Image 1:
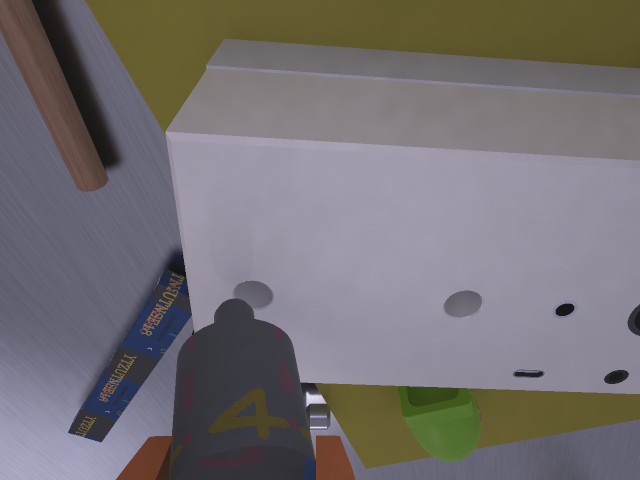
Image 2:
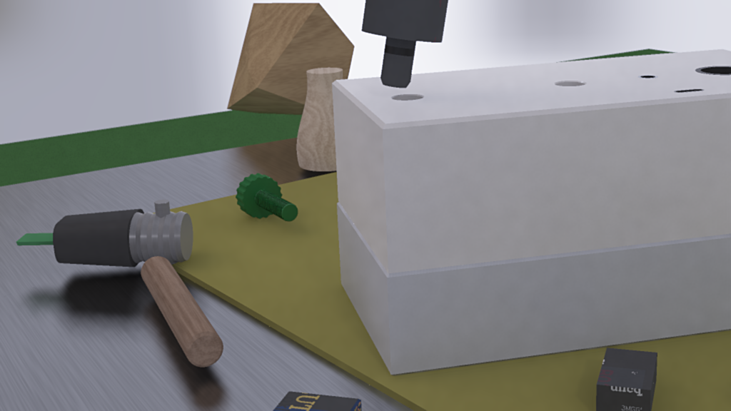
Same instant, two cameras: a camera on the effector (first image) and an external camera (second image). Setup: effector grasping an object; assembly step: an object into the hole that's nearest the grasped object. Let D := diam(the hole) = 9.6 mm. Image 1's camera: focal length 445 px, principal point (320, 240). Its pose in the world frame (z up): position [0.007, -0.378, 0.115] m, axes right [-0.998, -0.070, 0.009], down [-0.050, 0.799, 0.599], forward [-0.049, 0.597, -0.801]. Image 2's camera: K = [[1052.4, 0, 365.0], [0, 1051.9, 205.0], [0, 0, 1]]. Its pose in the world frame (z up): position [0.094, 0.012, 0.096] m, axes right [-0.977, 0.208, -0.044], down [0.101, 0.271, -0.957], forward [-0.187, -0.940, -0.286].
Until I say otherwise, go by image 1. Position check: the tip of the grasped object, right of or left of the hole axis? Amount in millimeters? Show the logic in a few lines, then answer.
Tip at (233, 309), hole at (253, 296)
Gap along the axis ≈ 4.0 mm
Pushed straight in, it lands at (236, 298)
Its miss has a component of 16.3 px left
Scale that way ≈ 4.05 px/mm
Offset = 16.3 / 4.05 = 4.0 mm
So: Left, 4.0 mm
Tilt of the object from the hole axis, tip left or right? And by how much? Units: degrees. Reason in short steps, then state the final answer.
Tip at (233, 309)
30 mm back along its center line: (241, 421)
If it were straight, that would be at (210, 425)
The difference has a component of 29.3 px right
At about 5.35 px/mm, that's 29.3 / 5.35 = 5.5 mm
Its rear end leans asin(5.5 / 30) = 11° that way, so its tip points left
So: Left, 11 deg
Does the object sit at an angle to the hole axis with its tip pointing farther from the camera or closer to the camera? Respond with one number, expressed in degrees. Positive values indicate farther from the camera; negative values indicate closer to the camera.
3
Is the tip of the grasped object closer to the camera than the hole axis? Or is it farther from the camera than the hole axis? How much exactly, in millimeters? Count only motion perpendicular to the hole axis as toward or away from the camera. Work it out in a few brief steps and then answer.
Image 1: tip at (233, 309), hole at (253, 296)
Image 2: tip at (394, 86), hole at (407, 97)
Let g be the gap along the axis, d the offset away from image 1's camera, and s the offset to the right in image 1
s ≈ -4.0 mm
In image 1 it looks 3.9 mm out along the axis: 0.7 g + 0.71 d + 0.02 s = 3.9
In image 2 it looks 3.6 mm out along the axis: 0.98 g - 0.19 d + 0.02 s = 3.6
Solving: g = 4.1 mm, d = 1.6 mm
So: Farther, 1.6 mm
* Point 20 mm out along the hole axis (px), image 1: (242, 361)
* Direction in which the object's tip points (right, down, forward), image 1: [-0.20, -0.58, 0.79]
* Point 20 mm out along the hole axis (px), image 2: (405, 32)
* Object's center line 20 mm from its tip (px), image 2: (404, 20)
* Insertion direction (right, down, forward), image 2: [0.04, 0.96, 0.29]
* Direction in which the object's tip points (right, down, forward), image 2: [-0.14, 0.96, 0.23]
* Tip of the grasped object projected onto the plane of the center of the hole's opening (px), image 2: (395, 98)
